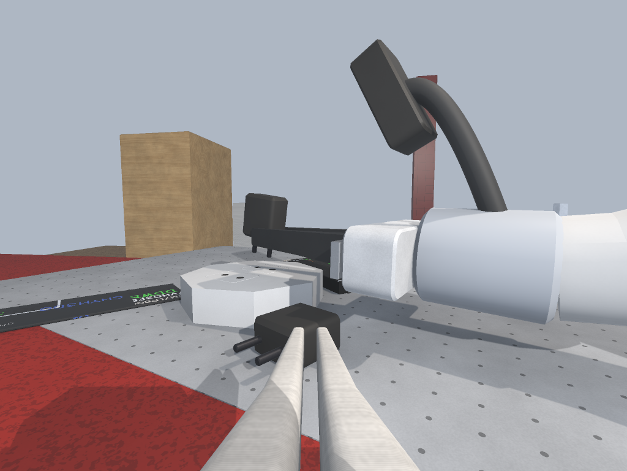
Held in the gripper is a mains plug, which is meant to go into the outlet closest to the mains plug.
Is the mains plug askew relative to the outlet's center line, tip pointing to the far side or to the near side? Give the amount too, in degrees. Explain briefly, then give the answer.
If it were straight, the mains plug would be seen about 81° from end-on
It's seen about 75° from end-on
Its tail end leans 81 - 75 = 6° to the near side, so its tip points to the far side
Answer: 6 degrees to the far side
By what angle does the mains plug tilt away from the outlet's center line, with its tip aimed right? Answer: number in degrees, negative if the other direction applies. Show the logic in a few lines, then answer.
Tip at x=261, y=254
50 mm back along its center line: x=266, y=201
If it were straight, that would be at x=260, y=200
The difference has a component of 5.8 px right
At about 1.11 px/mm, that's 5.8 / 1.11 = 5.2 mm
Its tail end leans asin(5.2 / 50) = 6° that way, so its tip points left
Answer: -6
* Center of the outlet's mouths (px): x=264, y=268
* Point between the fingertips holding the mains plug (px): x=261, y=235
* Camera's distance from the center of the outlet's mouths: 29.3 cm
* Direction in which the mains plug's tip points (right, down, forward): [-0.12, 0.98, 0.17]
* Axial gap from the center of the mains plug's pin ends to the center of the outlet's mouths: 13.6 mm
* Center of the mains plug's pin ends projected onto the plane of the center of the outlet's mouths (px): x=261, y=269
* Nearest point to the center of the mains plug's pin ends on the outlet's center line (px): x=264, y=254
